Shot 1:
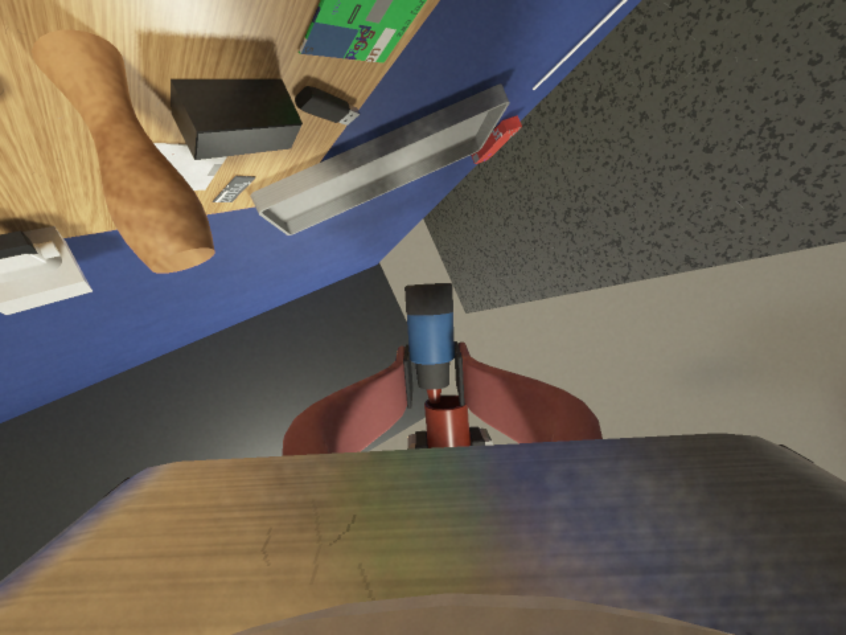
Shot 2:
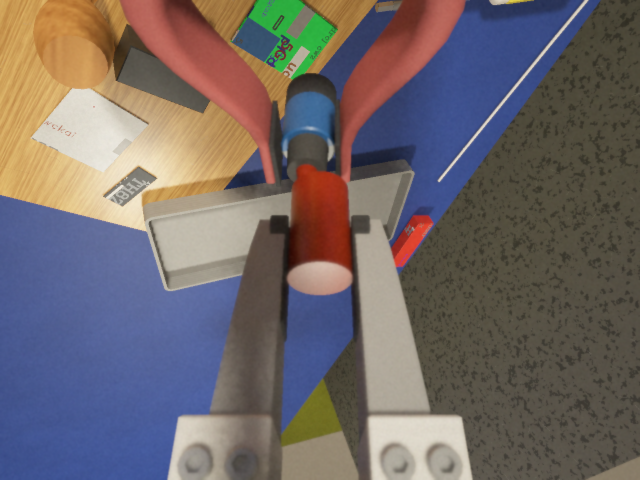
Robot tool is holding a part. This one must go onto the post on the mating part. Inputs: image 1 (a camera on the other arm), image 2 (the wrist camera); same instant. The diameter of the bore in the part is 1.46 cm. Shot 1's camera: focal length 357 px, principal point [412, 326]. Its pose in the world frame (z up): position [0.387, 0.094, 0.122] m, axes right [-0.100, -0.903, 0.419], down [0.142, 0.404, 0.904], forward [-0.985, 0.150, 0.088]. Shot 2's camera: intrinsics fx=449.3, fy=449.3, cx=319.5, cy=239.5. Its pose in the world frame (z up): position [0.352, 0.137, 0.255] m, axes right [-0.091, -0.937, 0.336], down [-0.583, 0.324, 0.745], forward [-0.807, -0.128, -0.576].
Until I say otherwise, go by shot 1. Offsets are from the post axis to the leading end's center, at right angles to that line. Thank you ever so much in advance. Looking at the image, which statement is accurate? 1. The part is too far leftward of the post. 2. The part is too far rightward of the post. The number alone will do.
2

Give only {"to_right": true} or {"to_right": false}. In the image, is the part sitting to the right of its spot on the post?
{"to_right": true}

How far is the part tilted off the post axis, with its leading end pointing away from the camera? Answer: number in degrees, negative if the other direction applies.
-1
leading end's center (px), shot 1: [445, 401]
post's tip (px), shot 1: [434, 401]
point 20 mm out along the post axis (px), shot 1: [437, 449]
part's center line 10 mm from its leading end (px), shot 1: [447, 425]
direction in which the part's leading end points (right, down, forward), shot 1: [-0.09, -0.99, -0.14]
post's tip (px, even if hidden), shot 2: [305, 188]
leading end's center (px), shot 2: [319, 190]
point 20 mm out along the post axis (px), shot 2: [302, 243]
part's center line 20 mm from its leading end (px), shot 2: [319, 245]
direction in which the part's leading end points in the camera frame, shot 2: [0.00, -0.82, 0.58]
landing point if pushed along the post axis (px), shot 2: [320, 189]
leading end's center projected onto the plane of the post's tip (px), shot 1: [445, 400]

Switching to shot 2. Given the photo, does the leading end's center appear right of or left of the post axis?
right

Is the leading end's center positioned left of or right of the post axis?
right
